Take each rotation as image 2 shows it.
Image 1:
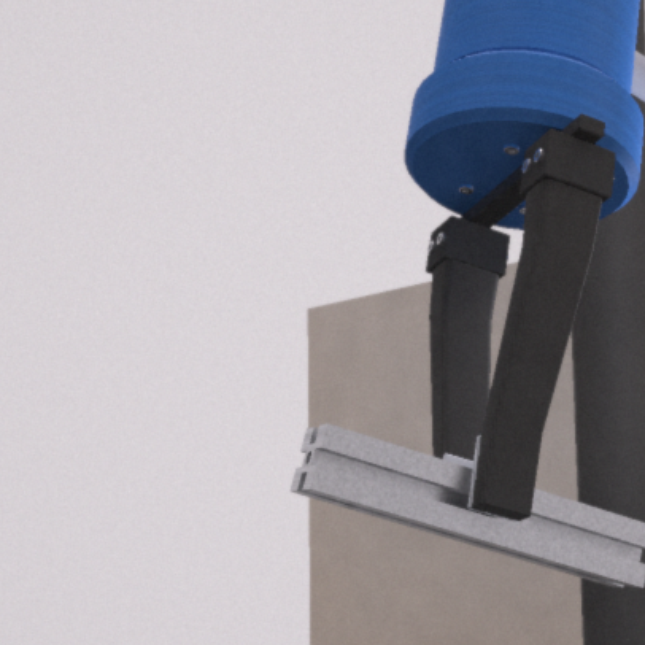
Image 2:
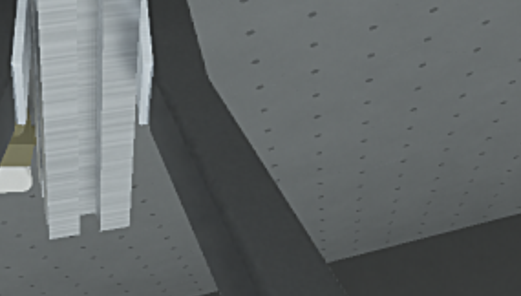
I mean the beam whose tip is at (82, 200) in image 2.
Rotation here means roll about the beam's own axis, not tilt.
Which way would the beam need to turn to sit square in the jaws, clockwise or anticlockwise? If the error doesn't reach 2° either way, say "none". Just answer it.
clockwise
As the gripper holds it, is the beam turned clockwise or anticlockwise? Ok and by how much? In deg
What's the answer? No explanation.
10° anticlockwise
